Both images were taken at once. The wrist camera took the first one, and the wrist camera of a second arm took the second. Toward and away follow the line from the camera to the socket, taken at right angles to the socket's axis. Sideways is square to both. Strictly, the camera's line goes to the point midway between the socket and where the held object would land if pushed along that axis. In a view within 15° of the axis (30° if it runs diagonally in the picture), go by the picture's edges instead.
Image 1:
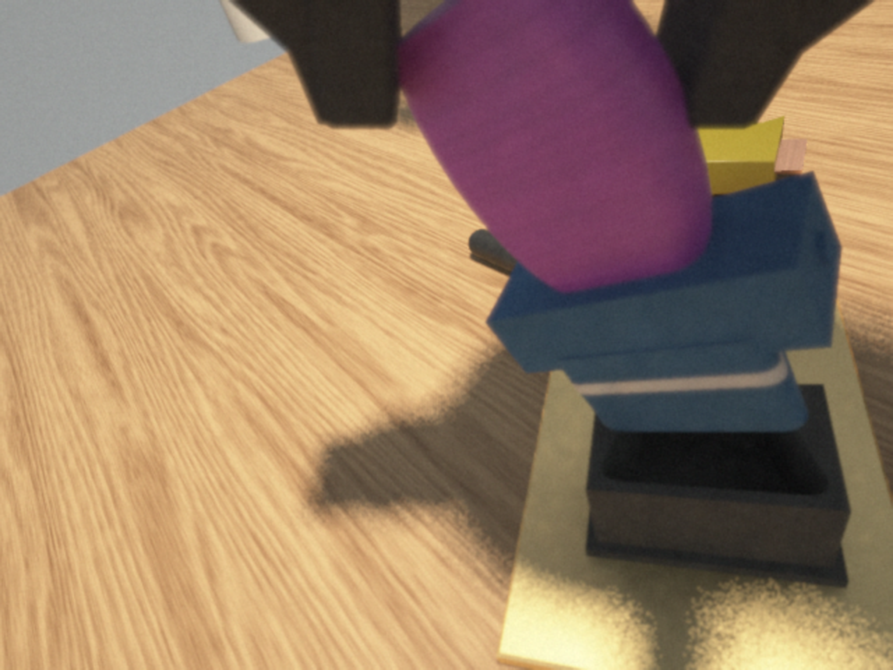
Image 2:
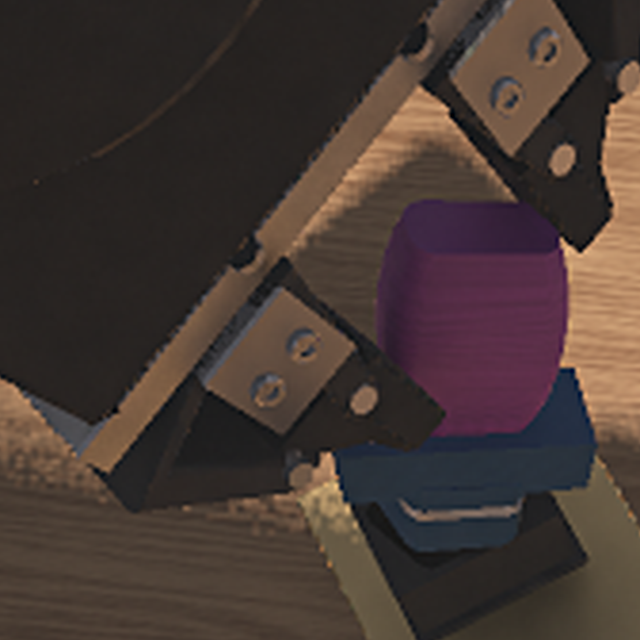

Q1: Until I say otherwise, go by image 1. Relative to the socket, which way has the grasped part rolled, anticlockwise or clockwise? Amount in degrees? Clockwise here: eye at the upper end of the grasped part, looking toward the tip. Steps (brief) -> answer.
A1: Across its tip, its midline runs from [623, 390] to [808, 381]
Matched to the socket, that would run from [620, 405] to [808, 364]
So it's rolled about 13° clockwise
So: clockwise, 13°

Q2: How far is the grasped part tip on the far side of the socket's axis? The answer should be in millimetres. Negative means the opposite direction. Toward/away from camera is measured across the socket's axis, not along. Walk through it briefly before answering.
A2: Image 1: tip at [705, 386], socket at [705, 436]
Image 2: tip at [453, 511], socket at [453, 509]
Let g be the gap along the axis, d the offset away from image 1's camera, and s the offset to the right in image 1
s ≈ -0.2 mm
In image 1 it looks 8.4 mm out along the axis: 0.59 g + 0.8 d = 8.4
In image 2 it looks -0.2 mm out along the axis: 0.54 g - 0.84 d + 0.06 s = -0.2
Solving: g = 7.4 mm, d = 5.0 mm
So: 5.0

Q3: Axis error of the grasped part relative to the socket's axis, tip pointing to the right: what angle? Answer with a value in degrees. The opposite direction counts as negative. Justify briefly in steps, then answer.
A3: Tip at [705, 386]
50 mm back along its center line: [561, 148]
If it were straight, that would be at [711, 104]
The difference has a component of 152.5 px to the left
At about 8.44 px/mm, that's 152.5 / 8.44 = 18.1 mm
Its upper end leans asin(18.1 / 50) = 21° that way, so its tip points to the right
So: 21
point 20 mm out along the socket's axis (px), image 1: [707, 357]
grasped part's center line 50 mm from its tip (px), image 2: [472, 332]
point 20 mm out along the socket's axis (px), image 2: [425, 460]
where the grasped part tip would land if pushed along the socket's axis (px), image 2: [463, 528]
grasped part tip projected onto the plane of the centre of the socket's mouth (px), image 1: [705, 413]
